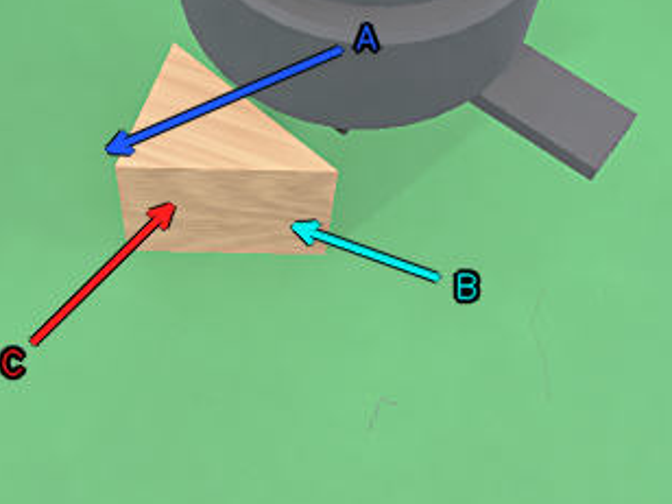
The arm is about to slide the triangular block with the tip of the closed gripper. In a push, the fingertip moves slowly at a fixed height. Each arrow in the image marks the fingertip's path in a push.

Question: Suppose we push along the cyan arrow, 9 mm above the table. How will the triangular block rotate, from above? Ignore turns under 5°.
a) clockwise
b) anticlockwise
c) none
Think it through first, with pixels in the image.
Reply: The push goes from (436, 277) to (296, 227).
In the image, it goes mostly left.
The center of mass is at (209, 172). Projected to the push's height, it's at (210, 196).
The push's line passes through the center of mass.
Pushing left, through the center of mass, slides it with almost no turn.
Answer: c
